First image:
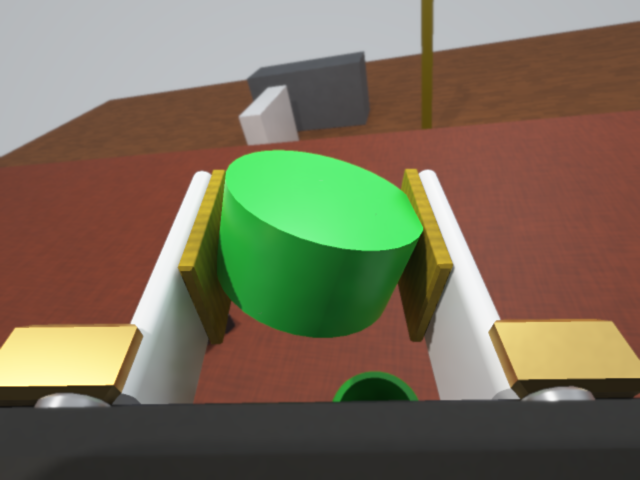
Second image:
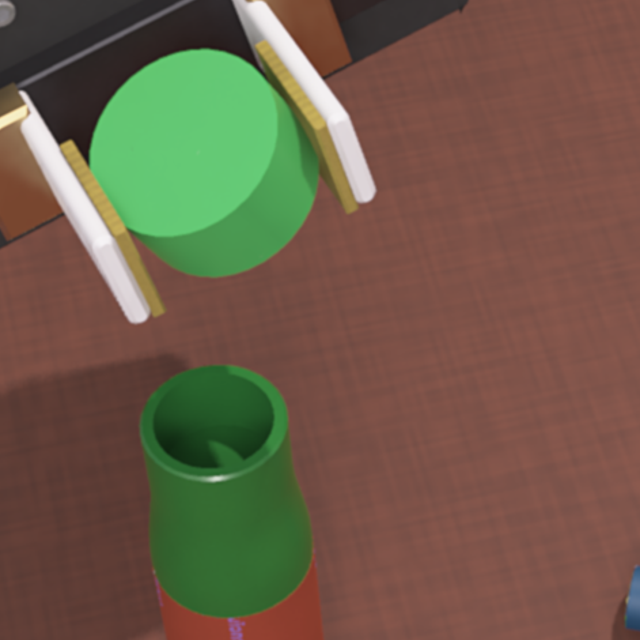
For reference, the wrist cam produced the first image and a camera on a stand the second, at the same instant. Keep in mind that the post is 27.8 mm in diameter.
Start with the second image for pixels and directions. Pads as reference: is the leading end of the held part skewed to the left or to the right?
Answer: Right

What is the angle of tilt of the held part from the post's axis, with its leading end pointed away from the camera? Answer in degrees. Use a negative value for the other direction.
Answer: 14

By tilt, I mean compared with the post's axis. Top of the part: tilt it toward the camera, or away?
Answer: Away

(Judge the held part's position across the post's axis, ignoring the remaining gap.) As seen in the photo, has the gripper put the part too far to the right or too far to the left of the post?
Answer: It has put it too far to the right.

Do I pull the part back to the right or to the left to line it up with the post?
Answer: left

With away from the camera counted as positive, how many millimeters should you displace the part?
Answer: -2.0 mm

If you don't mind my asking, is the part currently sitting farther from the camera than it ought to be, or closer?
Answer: farther

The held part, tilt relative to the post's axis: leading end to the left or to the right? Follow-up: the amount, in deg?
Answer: Right, 21°

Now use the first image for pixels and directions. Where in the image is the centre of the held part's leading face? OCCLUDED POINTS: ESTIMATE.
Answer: (305, 270)

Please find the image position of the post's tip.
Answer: (374, 413)

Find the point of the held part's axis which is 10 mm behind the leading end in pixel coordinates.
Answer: (317, 228)

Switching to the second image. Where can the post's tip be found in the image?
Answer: (213, 420)

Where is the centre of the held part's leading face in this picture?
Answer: (228, 186)

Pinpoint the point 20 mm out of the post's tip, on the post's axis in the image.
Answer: (203, 353)

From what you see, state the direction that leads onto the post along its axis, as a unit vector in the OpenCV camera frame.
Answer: [-0.04, 0.62, 0.79]

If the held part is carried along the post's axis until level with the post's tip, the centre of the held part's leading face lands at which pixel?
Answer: (255, 405)

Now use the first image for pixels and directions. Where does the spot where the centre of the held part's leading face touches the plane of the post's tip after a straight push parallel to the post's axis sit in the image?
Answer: (347, 413)

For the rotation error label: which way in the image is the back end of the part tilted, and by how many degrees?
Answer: Right, 25°

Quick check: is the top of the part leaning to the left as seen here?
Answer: No.
